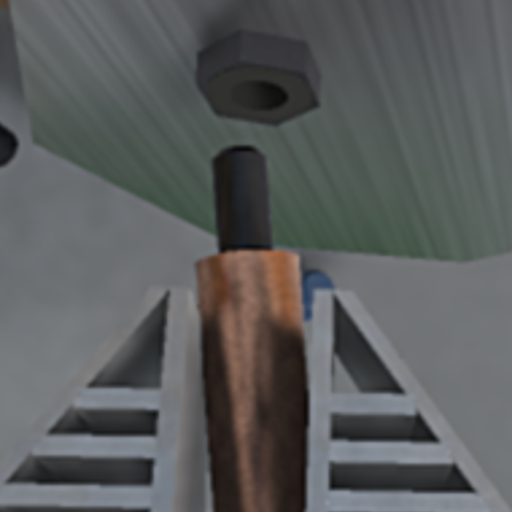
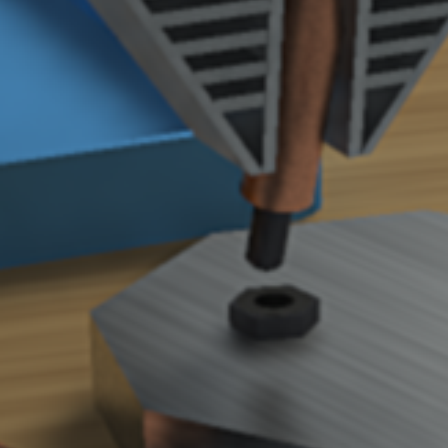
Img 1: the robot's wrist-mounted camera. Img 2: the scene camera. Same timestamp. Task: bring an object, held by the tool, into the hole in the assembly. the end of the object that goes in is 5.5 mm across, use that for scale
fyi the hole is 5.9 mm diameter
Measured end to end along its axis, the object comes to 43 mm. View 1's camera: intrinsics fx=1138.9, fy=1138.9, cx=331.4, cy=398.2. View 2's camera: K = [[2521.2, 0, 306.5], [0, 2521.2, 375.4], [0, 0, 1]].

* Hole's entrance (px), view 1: (258, 95)
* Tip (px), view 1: (238, 151)
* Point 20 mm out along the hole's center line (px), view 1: (250, 284)
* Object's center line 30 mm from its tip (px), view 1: (261, 455)
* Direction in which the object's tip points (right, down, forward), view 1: [-0.08, -0.99, 0.07]
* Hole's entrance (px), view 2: (274, 300)
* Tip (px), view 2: (263, 264)
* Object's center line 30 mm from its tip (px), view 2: (298, 66)
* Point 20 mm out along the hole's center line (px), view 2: (272, 164)
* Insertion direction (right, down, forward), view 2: [0.01, 0.91, 0.41]
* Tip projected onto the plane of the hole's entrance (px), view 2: (263, 304)
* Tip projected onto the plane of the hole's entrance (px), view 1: (241, 97)
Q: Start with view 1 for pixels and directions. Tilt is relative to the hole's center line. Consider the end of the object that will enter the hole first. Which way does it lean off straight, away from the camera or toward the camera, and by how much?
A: Toward the camera, 10°
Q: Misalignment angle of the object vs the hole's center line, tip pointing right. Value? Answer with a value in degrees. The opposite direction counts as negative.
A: -7
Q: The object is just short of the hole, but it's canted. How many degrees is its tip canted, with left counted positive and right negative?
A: +7°
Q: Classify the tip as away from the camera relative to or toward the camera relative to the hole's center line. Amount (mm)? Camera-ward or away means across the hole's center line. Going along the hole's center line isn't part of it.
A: Away, 0.6 mm
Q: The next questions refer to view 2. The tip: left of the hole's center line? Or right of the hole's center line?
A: Left
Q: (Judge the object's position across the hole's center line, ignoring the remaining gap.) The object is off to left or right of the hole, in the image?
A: Left
